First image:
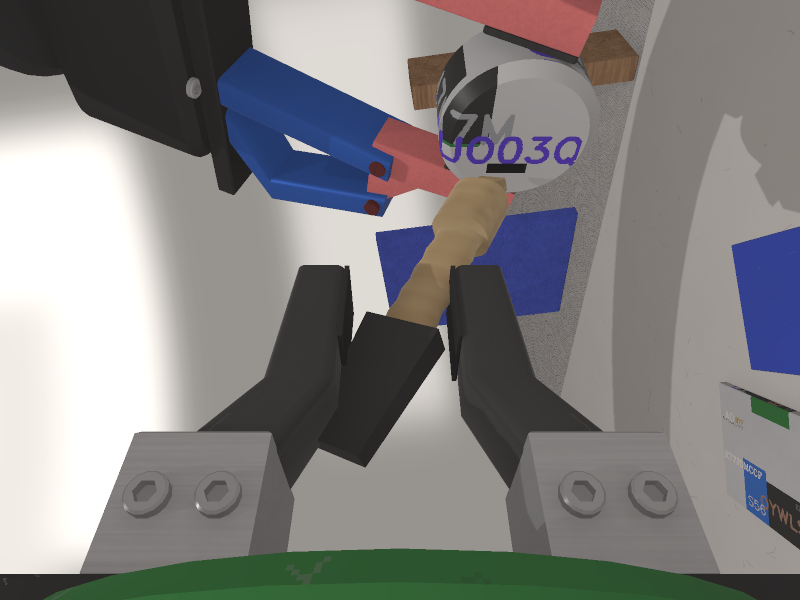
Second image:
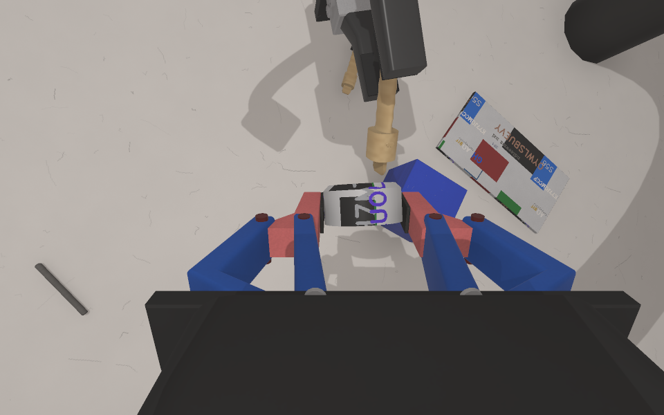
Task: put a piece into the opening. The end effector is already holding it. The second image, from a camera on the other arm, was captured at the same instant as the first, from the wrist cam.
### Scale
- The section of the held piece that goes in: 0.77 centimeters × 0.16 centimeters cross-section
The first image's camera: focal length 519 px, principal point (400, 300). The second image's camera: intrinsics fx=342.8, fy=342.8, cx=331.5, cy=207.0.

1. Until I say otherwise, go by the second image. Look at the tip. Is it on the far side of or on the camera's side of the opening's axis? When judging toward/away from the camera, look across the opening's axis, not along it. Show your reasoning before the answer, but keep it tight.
The second image: tip at (378, 172), opening at (378, 183)
The first image: tip at (492, 178), opening at (506, 168)
Let g be the gap along the axis, d the offset away from the second image's camera, and s the offset to the right in the second image
s ≈ 0.4 mm
In the second image it looks 4.4 mm out along the axis: 1.0 g - 0.02 d = 4.4
In the first image it looks -3.2 mm across the axis (right is positive): 0.84 d - 0.55 s = -3.2
Solving: g = 4.3 mm, d = -3.5 mm
=> camera's side
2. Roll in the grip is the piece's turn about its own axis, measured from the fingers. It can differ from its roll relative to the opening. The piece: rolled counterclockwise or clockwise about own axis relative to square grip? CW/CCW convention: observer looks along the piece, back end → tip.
counterclockwise
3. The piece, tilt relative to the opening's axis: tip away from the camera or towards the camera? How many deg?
away, 26 degrees
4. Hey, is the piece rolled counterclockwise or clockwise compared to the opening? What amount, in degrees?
counterclockwise, 16 degrees
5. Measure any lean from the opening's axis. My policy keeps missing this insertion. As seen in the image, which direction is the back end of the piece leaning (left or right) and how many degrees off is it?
Right, 8 degrees
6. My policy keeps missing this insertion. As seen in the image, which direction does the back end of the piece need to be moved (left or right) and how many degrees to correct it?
Left, 8 degrees
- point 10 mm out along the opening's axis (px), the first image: (511, 199)
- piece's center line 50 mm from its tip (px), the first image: (386, 361)
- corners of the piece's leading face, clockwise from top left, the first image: (480, 175), (504, 177), (505, 182), (481, 180)
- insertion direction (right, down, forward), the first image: [0.00, -0.81, 0.58]
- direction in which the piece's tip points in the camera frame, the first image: [0.45, -0.73, 0.51]
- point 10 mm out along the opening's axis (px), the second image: (377, 160)
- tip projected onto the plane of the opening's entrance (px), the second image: (379, 182)
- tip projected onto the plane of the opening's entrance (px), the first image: (490, 165)
